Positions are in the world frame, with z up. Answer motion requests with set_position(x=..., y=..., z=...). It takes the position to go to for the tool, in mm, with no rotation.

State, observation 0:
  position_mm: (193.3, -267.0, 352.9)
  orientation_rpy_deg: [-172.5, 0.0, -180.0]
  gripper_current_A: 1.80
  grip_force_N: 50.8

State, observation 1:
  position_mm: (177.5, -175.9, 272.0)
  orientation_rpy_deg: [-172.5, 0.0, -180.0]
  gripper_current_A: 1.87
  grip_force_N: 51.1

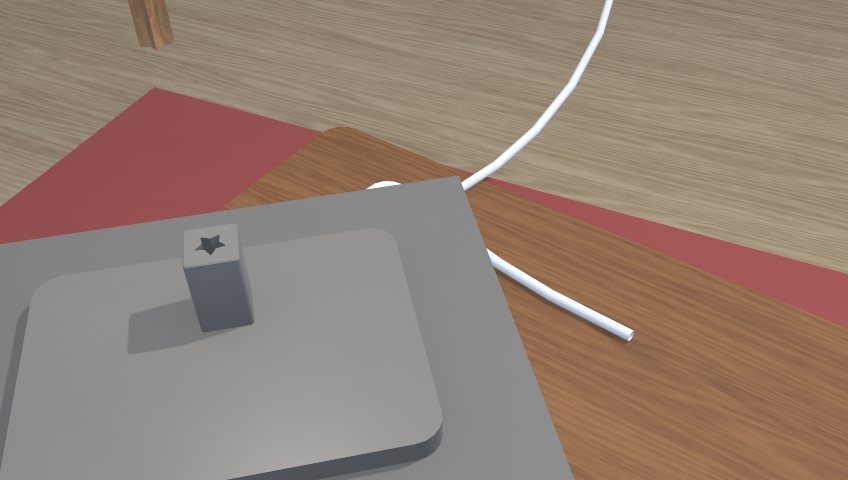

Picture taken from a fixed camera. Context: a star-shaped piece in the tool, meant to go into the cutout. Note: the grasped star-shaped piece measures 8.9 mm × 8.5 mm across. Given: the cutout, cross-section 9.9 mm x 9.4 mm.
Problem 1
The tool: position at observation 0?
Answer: (193.3, -267.0, 352.9)

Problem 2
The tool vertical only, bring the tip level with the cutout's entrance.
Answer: set_position(x=177.5, y=-175.9, z=200.7)

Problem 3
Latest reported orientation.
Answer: [-172.5, 0.0, -180.0]
